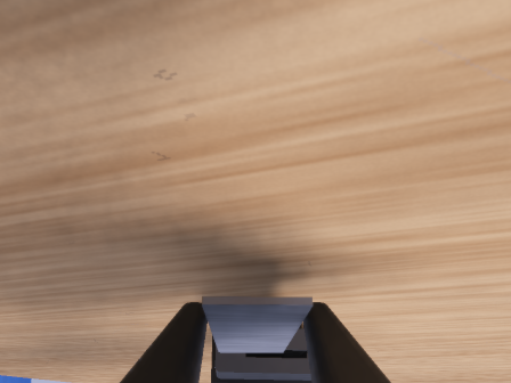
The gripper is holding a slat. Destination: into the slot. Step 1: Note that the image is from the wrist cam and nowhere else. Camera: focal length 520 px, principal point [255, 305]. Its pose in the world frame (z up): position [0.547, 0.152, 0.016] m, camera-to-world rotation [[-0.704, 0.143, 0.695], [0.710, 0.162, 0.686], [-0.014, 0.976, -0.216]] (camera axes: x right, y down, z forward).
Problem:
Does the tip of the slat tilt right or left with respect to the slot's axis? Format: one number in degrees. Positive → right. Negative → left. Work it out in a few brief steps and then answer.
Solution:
Tip at [251, 350]
50 mm back along its center line: [253, 330]
If it were straight, that would be at [259, 329]
The difference has a component of 6.0 px left
At about 3.11 px/mm, that's 6.0 / 3.11 = 1.9 mm
Its rear end leans asin(1.9 / 50) = 2° that way, so its tip points right
Final answer: 2
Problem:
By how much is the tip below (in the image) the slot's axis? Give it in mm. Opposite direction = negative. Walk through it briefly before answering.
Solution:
Tip at [251, 350], slot at [276, 353]
Gap along the axis ≈ 22.2 mm
Pushed straight in, it lands at [248, 356]
Its miss has a component of 3.1 px down in the image
Scale that way ≈ 2.18 px/mm
Offset = 3.1 / 2.18 = 1.4 mm
Final answer: 1.4
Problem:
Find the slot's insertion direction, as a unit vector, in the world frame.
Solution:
[0.75, 0.66, 0.00]
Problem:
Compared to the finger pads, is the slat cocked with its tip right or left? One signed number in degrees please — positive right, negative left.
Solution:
-1
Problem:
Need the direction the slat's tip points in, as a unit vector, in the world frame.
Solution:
[0.73, 0.69, -0.01]
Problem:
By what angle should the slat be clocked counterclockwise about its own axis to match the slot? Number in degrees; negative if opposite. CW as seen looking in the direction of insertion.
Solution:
-1
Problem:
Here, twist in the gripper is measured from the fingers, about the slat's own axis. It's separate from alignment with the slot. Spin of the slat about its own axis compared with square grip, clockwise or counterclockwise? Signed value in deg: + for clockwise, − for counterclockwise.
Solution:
0
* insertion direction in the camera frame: [-0.06, 0.21, 0.97]
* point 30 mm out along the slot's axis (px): [284, 344]
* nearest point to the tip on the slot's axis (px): [281, 346]
